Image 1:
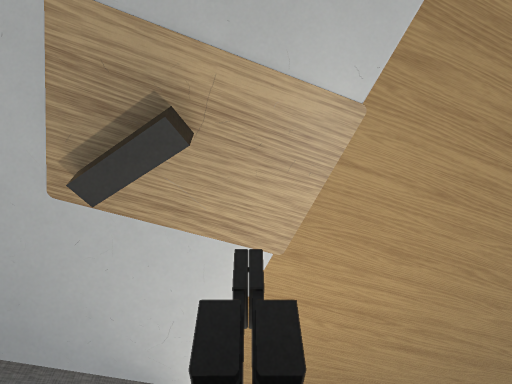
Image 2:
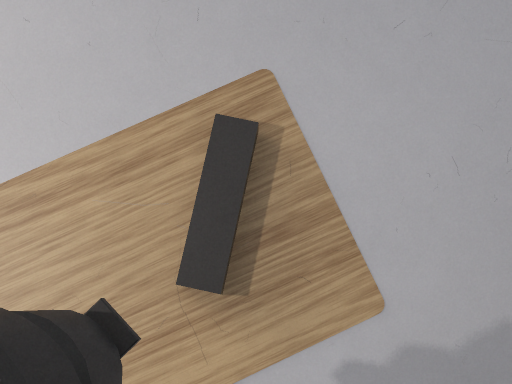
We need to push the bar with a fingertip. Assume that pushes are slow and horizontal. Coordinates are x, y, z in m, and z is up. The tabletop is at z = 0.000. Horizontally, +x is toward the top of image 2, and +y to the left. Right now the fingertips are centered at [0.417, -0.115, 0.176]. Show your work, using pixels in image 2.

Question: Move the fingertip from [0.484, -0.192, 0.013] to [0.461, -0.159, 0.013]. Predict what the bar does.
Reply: Center of mass: [219, 204]
Path: [251, 256] to [203, 289]
Looking along the push, its line passes 0.044 m left of the center of mass.
Pushing on the left turns it clockwise.
Answer: It slides, and turns clockwise by about 20° (seen from above).
